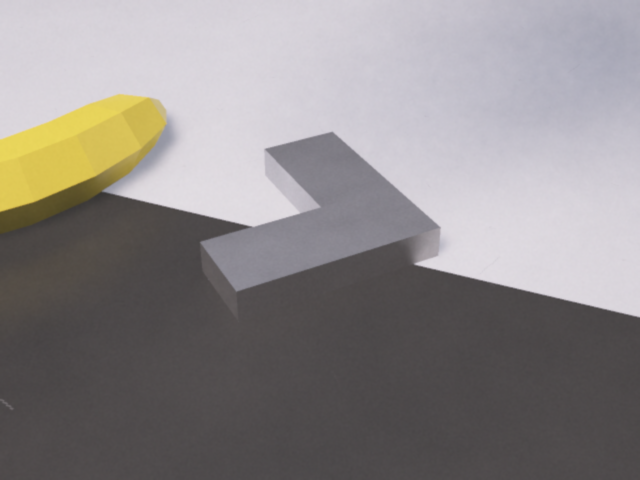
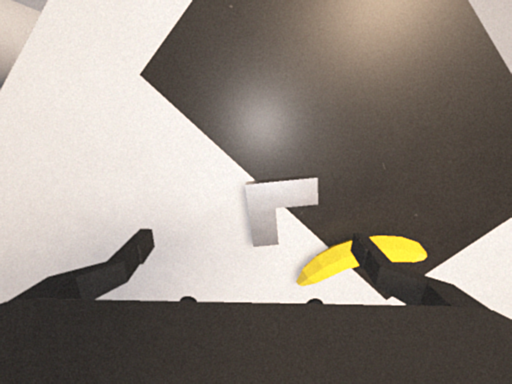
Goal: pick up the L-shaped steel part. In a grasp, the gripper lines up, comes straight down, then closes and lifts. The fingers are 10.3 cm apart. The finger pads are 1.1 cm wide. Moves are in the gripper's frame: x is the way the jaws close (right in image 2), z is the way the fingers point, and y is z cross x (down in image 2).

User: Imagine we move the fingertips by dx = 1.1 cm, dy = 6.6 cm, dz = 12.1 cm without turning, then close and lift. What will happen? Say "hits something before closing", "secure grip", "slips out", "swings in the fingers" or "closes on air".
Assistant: secure grip

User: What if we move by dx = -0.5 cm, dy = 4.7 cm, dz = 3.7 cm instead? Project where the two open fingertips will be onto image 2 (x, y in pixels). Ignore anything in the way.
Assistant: [174, 266] and [315, 268]
